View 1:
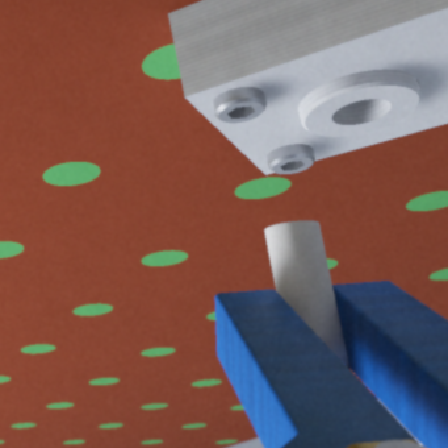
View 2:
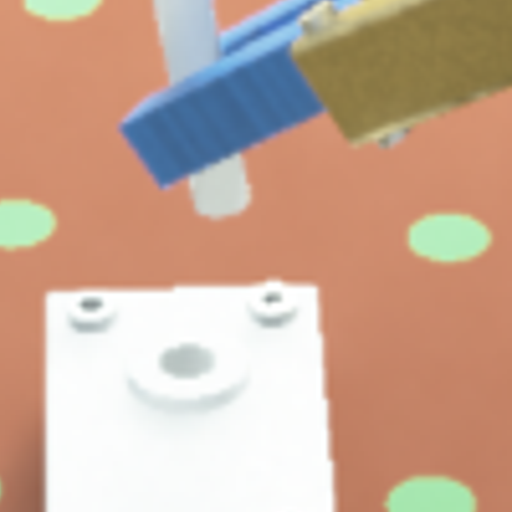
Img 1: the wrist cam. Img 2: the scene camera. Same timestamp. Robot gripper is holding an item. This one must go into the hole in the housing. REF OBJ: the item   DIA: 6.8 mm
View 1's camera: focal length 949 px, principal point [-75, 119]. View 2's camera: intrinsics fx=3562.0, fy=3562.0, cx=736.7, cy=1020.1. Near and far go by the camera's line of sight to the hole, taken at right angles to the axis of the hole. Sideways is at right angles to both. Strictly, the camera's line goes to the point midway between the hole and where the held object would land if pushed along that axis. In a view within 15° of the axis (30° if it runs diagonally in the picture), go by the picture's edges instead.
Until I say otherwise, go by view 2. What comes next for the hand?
Swing the item's back end 6.6° right and 3.8° toward the camera, pivoting on its leading end. Shift the item 6 mm left and 11 mm toward the camera. Then slide it straight in.
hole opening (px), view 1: [361, 112]
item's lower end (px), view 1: [291, 227]
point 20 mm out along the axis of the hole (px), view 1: [401, 249]
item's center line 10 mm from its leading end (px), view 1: [307, 303]
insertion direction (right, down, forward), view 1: [-0.05, -0.88, 0.47]
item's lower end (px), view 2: [222, 202]
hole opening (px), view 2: [187, 361]
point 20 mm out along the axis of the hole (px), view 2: [177, 223]
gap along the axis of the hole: 15 mm
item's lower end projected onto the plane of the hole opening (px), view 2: [228, 306]
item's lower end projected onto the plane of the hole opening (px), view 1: [266, 123]
